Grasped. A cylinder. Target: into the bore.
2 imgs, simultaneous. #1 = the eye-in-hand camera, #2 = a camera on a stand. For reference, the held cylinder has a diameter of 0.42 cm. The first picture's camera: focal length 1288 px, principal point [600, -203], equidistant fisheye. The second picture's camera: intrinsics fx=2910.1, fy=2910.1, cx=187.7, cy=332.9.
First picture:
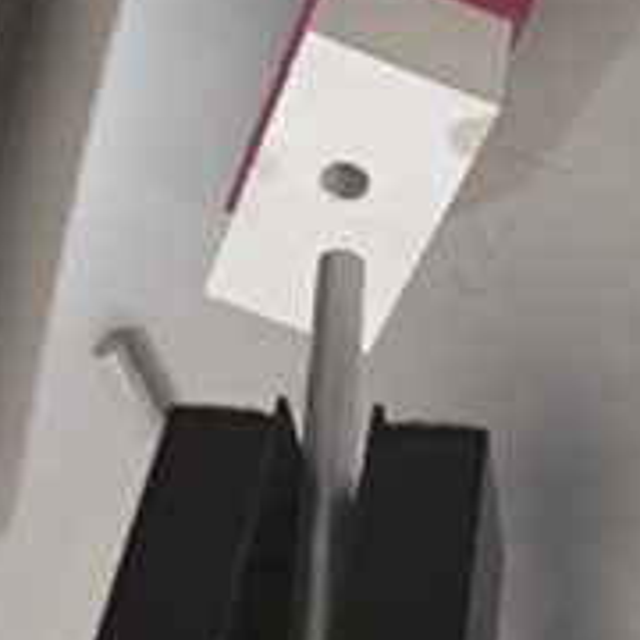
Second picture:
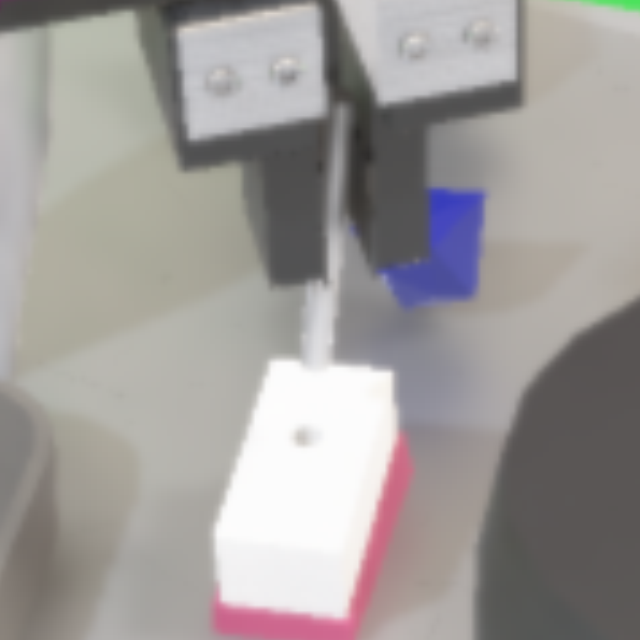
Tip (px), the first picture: [341, 266]
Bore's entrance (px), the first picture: [344, 183]
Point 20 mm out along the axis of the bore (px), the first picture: [299, 345]
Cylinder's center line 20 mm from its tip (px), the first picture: [329, 456]
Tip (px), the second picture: [314, 363]
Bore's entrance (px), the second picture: [306, 434]
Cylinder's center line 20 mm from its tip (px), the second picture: [326, 248]
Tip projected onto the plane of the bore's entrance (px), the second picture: [319, 426]
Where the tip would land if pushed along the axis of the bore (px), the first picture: [365, 174]
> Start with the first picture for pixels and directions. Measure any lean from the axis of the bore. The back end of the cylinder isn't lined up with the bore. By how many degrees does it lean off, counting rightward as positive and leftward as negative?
+7°
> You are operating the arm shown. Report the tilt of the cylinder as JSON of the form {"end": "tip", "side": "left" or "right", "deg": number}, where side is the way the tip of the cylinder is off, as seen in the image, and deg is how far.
{"end": "tip", "side": "left", "deg": 7}
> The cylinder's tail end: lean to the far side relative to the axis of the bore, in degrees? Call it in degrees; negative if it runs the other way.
-3
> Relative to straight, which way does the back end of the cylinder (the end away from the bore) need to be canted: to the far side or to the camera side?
Far side
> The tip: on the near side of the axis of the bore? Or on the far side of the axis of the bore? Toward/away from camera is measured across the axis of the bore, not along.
Near side
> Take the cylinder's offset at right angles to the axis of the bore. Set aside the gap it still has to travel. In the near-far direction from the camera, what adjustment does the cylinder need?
Move it farther from the camera.
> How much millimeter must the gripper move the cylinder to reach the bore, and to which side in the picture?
1.6 mm to the left
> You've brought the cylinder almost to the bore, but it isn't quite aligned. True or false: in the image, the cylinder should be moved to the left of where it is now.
True
